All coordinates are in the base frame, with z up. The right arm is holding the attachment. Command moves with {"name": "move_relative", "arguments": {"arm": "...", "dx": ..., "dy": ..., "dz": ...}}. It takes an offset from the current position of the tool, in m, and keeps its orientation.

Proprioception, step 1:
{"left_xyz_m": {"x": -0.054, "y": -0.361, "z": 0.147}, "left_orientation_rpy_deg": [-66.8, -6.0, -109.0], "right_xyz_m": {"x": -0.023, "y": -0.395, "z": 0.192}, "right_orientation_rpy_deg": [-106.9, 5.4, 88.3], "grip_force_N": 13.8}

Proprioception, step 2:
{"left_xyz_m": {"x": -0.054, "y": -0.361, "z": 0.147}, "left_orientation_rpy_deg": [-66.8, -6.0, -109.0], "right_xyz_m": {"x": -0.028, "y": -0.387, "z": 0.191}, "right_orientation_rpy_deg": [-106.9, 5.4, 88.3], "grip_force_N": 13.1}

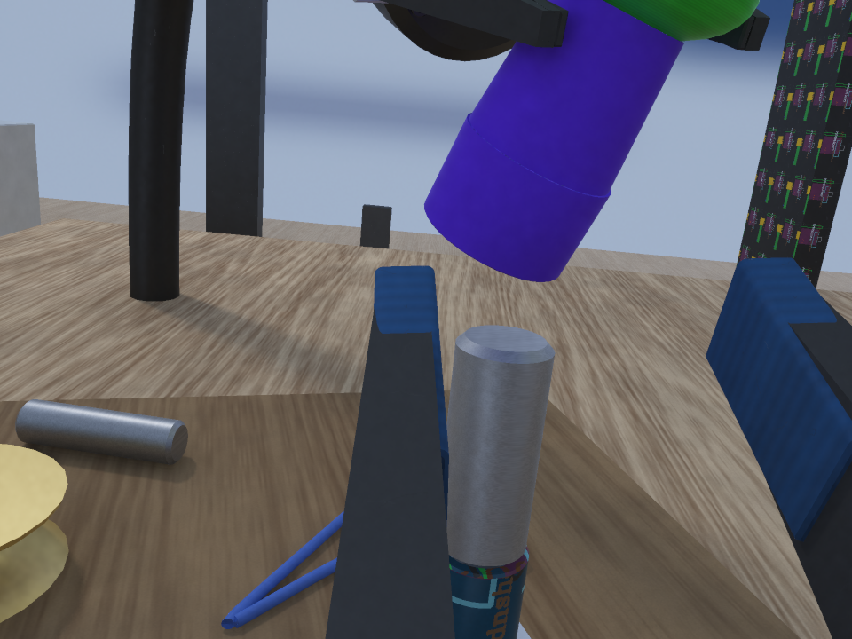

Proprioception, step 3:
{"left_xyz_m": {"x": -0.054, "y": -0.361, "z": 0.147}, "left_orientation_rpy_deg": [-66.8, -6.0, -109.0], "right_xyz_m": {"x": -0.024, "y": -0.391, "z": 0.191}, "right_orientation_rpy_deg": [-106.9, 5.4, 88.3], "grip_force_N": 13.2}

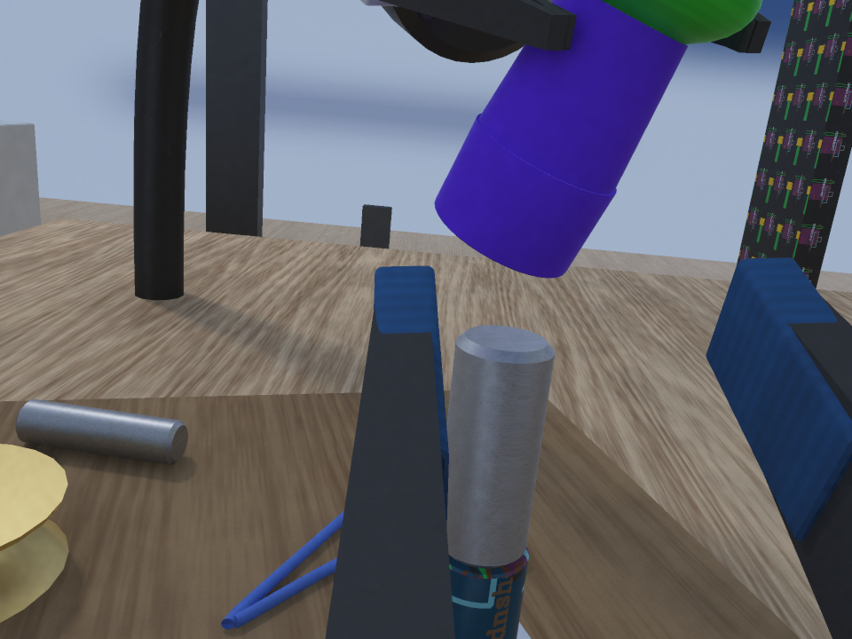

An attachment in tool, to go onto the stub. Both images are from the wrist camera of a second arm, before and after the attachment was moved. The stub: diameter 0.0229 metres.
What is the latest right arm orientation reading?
[-106.9, 5.4, 88.3]
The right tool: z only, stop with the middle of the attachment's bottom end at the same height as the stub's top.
{"name": "move_relative", "arguments": {"arm": "right", "dx": 0.000, "dy": 0.000, "dz": -0.023}}
